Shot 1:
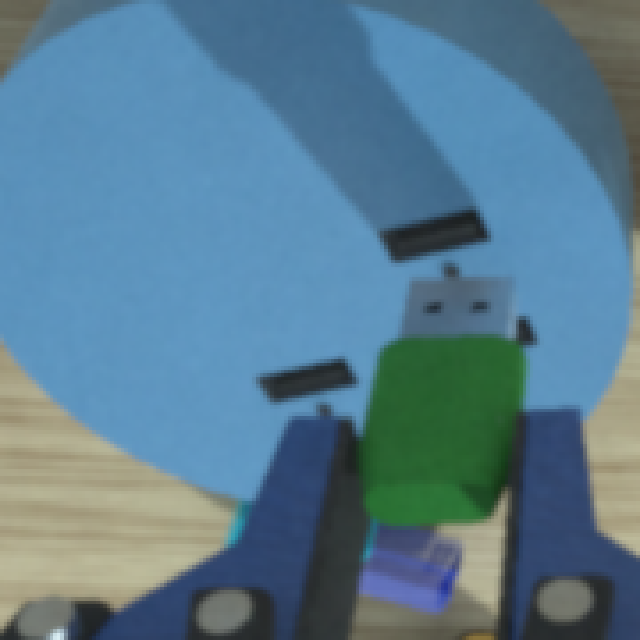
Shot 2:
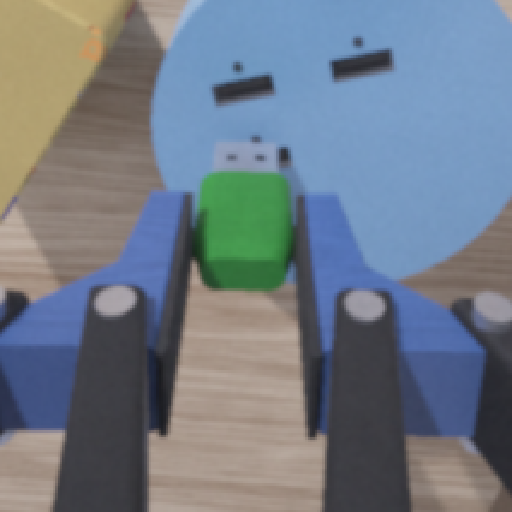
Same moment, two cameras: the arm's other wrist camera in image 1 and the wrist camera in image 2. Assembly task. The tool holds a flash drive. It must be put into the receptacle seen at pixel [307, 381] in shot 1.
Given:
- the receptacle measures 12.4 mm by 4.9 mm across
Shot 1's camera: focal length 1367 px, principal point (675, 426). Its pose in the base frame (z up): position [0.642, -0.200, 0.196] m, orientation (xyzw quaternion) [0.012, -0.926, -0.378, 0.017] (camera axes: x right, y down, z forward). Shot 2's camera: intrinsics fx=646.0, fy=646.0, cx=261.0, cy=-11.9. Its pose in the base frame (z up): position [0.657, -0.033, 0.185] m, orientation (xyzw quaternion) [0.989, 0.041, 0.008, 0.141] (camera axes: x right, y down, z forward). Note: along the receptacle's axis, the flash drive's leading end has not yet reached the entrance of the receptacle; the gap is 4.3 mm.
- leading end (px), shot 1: (464, 292)
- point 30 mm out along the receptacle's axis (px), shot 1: (261, 564)
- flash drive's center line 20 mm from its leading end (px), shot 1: (446, 409)
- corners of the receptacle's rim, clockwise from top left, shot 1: (253, 377), (344, 356), (360, 384), (271, 404)
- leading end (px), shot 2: (246, 151)
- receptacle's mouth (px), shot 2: (362, 65)
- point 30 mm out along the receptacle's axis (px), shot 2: (392, 143)
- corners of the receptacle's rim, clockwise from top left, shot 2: (329, 61), (391, 48), (395, 70), (333, 83)
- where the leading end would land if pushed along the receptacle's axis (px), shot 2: (246, 140)
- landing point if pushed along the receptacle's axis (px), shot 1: (467, 268)

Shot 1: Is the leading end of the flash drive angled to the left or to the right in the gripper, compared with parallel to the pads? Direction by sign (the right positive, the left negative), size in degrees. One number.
0.4

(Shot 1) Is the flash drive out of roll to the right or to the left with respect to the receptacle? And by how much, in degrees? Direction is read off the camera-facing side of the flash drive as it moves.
right, 13.9°

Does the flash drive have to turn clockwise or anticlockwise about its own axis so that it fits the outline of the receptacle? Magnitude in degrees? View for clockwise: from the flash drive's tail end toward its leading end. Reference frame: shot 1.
anticlockwise, 13.9°

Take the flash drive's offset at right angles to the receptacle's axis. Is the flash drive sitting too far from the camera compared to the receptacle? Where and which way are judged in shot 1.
No

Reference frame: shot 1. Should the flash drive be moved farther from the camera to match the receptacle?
Yes

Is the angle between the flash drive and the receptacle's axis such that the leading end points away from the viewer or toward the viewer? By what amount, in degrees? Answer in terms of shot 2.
toward, 1.2°
